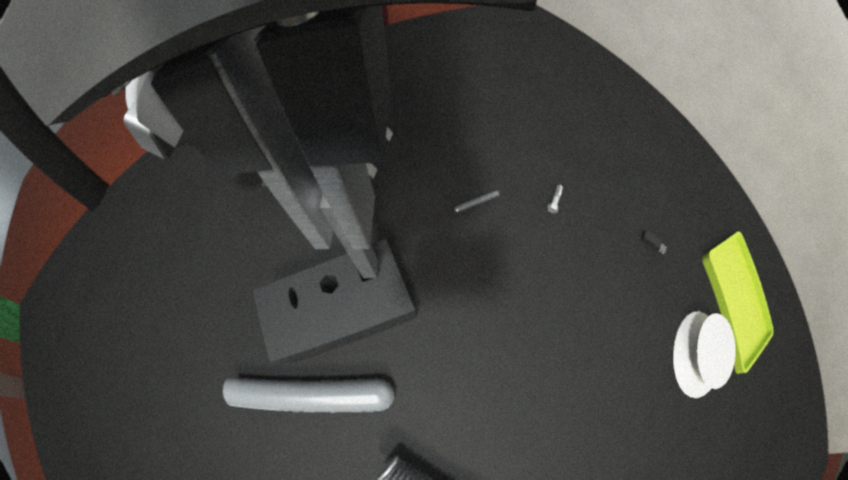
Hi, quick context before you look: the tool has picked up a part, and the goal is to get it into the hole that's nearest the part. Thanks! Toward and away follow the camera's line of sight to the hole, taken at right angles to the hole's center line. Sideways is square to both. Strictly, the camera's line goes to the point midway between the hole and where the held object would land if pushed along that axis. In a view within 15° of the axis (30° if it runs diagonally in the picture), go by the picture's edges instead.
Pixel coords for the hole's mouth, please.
(366, 269)

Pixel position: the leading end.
(370, 269)

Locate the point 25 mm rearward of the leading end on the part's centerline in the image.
(362, 253)

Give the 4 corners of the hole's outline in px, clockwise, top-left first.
(355, 263), (370, 257), (377, 276), (362, 282)

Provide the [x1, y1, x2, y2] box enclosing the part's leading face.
[363, 260, 377, 278]

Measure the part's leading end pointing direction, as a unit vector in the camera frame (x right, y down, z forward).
[-0.01, 0.40, 0.92]

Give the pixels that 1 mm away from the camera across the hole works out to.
1.6

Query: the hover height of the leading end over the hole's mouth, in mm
3.8 mm

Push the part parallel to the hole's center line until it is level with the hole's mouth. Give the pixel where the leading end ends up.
(371, 270)

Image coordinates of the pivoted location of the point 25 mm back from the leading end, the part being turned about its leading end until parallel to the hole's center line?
(362, 253)

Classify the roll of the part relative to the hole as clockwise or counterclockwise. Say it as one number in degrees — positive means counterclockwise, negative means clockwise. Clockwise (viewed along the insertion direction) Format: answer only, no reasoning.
-23

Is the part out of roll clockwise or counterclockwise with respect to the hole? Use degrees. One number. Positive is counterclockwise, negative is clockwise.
-23

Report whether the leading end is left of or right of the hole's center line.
right

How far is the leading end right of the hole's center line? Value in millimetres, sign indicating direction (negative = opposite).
2.4
